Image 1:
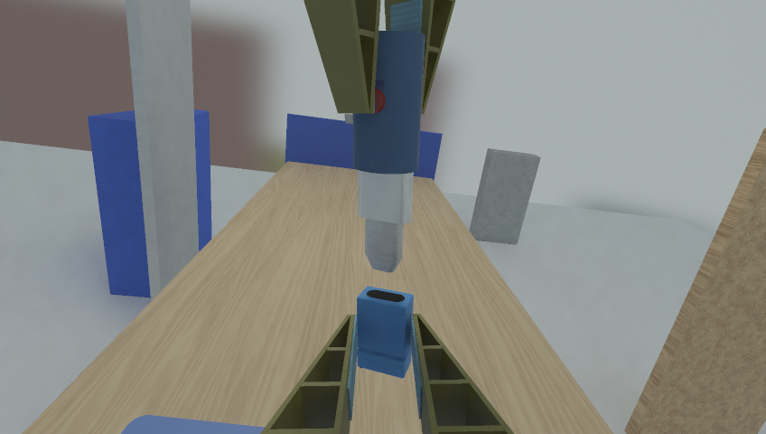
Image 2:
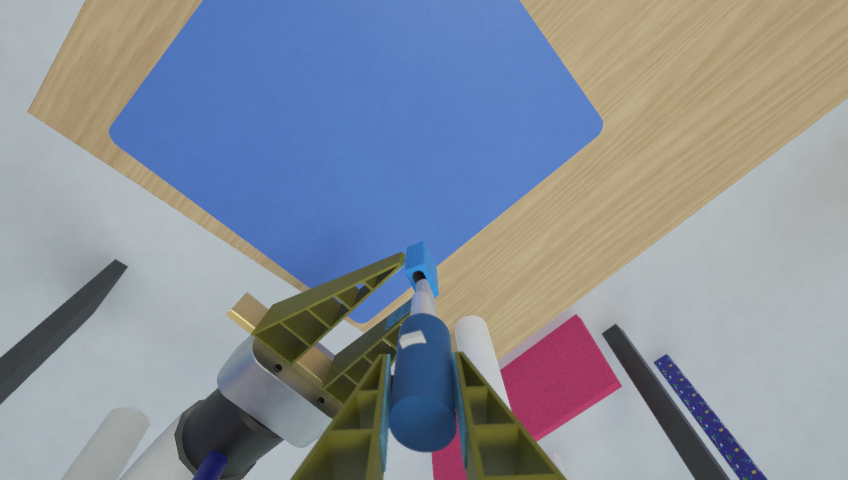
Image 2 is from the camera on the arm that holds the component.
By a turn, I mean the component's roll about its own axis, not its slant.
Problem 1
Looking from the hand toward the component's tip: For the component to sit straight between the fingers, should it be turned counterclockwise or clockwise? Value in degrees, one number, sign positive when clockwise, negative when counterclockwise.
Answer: 18
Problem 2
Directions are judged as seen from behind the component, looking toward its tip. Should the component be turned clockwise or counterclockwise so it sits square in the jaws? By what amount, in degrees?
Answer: clockwise, 18 deg
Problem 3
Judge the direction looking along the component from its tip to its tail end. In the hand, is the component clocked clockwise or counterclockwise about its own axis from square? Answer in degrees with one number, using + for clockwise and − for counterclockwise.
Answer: 18
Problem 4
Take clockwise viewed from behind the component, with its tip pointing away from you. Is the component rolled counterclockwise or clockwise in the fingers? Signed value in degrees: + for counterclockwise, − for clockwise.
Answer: 18
